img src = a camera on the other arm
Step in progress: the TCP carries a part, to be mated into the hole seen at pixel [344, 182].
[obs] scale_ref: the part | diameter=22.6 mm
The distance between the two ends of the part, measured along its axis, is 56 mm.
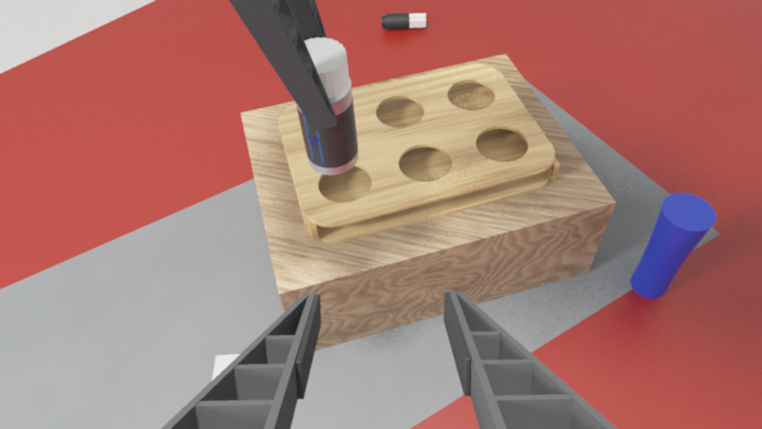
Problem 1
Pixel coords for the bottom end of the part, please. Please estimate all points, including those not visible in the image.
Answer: (333, 159)

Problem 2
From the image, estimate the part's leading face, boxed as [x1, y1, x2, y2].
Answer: [313, 143, 354, 174]

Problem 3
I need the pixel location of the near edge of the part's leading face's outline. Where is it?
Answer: (336, 174)

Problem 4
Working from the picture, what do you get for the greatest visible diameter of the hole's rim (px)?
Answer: 54

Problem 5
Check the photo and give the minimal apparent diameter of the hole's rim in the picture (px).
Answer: 39

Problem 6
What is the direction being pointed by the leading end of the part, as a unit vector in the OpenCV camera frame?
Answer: [0.05, 0.61, 0.79]

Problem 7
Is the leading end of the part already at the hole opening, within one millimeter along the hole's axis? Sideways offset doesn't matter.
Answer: no

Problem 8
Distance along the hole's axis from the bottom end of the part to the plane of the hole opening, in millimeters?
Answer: 41.3 mm

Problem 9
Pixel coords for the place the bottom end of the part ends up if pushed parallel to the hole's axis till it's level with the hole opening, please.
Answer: (343, 218)

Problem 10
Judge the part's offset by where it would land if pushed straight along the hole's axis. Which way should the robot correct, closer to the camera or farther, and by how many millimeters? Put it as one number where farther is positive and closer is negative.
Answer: +23.9 mm

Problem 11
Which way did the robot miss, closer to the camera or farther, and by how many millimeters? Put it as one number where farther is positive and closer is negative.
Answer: -23.9 mm

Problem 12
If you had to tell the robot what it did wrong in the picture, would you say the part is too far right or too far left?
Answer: I'd say it's too far left.
